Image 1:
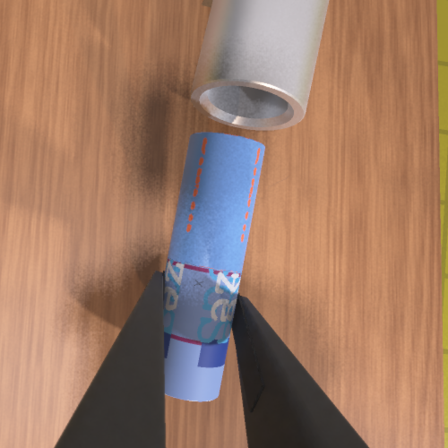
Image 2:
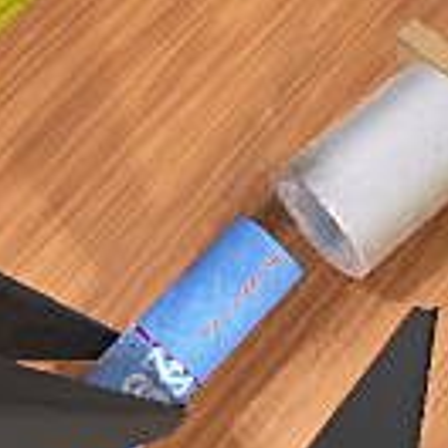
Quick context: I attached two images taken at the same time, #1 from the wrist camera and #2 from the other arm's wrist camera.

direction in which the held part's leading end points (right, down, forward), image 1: [0.18, -0.98, -0.01]
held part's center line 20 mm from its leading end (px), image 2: (212, 305)
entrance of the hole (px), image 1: (245, 108)
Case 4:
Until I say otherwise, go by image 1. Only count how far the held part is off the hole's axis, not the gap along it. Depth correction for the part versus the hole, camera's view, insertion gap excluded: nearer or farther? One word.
farther
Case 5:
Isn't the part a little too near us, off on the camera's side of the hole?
Yes
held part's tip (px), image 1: (227, 141)
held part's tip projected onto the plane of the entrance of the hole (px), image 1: (236, 102)
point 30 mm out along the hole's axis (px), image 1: (222, 208)
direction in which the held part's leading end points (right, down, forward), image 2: [0.65, -0.71, 0.26]
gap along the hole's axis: 11.6 mm
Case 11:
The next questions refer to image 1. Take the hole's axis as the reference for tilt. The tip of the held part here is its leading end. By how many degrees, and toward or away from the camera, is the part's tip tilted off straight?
8 degrees, toward the camera.
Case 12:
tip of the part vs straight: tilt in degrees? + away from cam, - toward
-8°
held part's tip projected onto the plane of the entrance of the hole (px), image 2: (306, 213)
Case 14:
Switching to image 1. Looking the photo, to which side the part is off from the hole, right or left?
Left
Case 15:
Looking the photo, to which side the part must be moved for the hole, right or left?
Right
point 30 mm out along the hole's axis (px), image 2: (221, 306)
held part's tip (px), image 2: (270, 243)
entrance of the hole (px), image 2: (316, 226)
